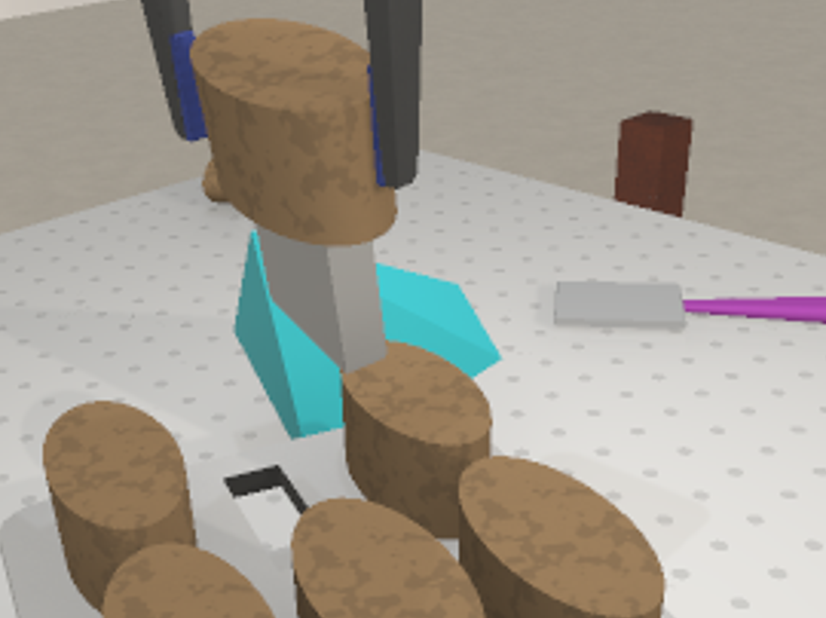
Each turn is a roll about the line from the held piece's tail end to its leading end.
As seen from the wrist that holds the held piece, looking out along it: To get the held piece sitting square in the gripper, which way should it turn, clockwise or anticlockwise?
anticlockwise
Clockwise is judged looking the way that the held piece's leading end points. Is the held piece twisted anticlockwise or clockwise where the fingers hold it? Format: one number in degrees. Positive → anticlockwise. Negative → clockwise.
-18
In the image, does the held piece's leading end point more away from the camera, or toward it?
away
